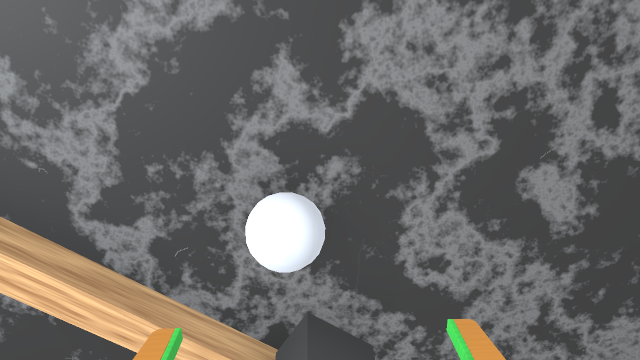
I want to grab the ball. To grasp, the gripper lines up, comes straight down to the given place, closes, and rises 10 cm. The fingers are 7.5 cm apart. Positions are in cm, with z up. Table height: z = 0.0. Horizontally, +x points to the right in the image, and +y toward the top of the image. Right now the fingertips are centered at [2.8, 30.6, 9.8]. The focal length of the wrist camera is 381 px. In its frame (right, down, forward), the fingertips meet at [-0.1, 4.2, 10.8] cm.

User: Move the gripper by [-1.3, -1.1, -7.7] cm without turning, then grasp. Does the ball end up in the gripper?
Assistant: Yes
